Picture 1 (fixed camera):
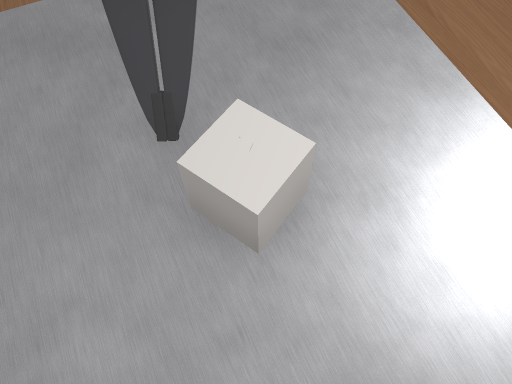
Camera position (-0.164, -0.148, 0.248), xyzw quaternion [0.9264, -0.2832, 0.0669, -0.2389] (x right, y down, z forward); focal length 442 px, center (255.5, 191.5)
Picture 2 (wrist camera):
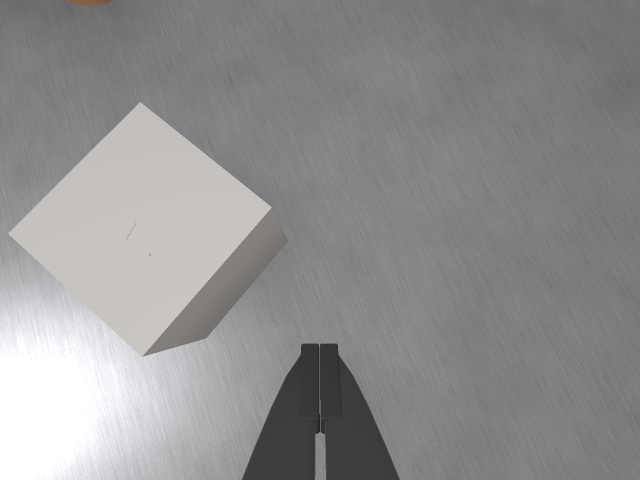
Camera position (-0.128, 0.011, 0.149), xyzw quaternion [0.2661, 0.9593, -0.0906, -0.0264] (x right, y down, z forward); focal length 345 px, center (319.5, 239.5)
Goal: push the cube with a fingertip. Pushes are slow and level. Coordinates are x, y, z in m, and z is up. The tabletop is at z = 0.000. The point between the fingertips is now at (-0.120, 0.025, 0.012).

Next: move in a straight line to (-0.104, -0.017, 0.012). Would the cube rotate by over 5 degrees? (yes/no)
no

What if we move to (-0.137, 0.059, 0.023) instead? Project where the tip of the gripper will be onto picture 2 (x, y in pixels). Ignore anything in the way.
(414, 415)
